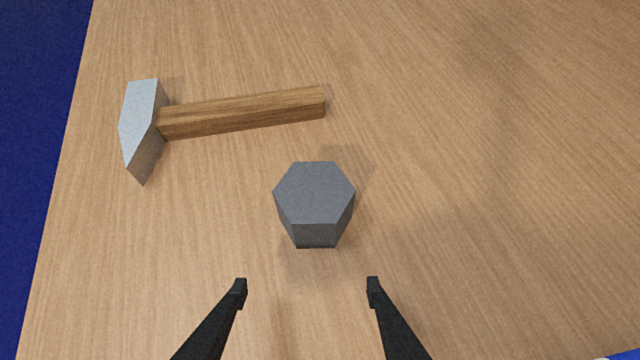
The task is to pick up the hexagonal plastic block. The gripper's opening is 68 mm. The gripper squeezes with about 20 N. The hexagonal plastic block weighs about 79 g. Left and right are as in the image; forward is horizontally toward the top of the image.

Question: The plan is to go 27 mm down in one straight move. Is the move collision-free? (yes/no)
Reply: yes
